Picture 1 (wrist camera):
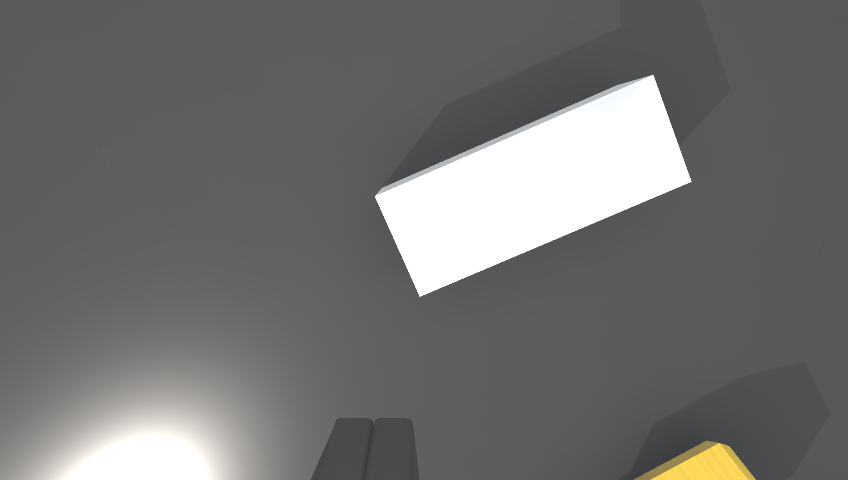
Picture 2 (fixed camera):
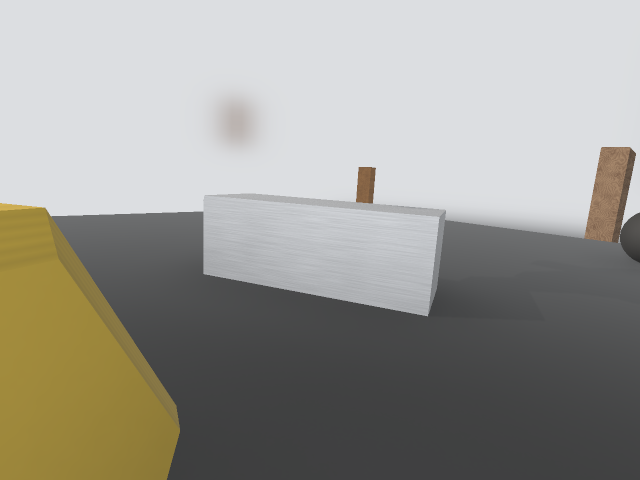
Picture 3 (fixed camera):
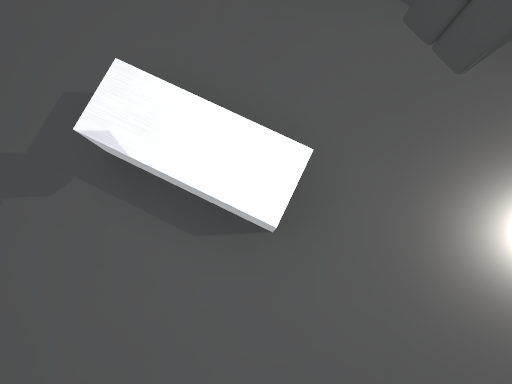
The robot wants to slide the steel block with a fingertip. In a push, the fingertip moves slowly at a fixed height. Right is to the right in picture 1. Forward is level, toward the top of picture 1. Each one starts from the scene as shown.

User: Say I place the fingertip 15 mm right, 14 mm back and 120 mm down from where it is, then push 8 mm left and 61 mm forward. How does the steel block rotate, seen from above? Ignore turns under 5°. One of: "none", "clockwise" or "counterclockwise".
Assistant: clockwise

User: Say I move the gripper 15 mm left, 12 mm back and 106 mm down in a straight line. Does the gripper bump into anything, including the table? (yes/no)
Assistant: no

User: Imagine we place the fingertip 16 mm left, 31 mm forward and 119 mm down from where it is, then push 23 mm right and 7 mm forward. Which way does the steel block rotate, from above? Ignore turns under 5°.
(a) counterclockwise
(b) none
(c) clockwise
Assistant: b

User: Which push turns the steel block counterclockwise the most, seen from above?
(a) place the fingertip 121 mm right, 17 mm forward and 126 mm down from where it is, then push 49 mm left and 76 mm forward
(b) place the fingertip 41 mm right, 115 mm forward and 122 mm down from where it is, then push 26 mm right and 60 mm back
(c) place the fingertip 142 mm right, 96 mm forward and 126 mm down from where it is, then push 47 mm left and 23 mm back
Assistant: (a)

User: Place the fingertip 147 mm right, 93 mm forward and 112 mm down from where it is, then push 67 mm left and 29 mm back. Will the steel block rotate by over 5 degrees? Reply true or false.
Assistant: false

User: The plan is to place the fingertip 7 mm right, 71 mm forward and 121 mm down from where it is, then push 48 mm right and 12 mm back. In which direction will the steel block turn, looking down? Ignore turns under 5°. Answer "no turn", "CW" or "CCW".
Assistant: no turn

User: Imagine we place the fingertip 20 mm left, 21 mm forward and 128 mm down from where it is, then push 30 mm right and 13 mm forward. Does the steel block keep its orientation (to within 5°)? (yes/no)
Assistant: yes
